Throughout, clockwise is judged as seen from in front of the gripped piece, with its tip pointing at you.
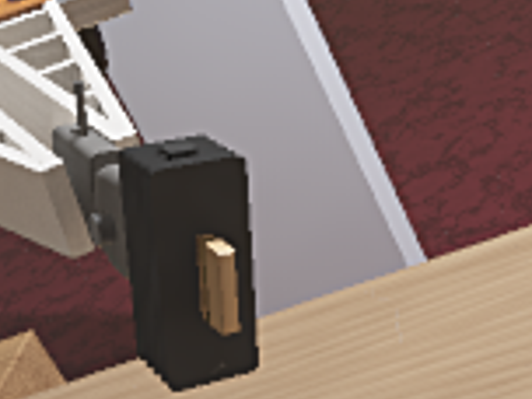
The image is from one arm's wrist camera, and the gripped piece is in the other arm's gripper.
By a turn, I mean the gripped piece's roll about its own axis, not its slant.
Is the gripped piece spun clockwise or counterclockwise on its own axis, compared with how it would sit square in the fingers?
Clockwise
